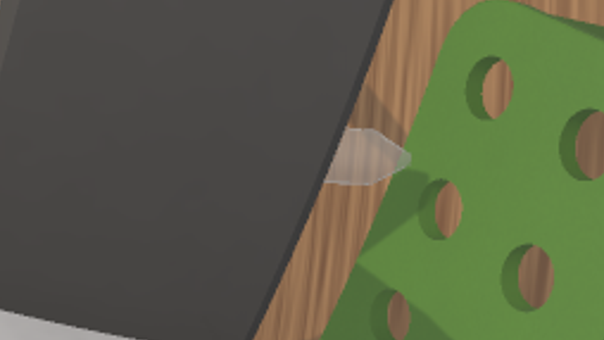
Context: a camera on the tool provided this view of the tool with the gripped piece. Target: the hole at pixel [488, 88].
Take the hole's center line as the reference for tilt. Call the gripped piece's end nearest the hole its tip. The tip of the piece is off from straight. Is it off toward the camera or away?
toward
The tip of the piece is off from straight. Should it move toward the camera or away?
away
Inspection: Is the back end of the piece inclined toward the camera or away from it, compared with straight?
The back end is inclined 3.8° away from the camera.
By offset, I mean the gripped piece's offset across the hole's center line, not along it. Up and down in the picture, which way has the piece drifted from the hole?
Down
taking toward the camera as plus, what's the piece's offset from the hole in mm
-8.4 mm
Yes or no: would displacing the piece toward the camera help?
Yes
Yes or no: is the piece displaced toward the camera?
No
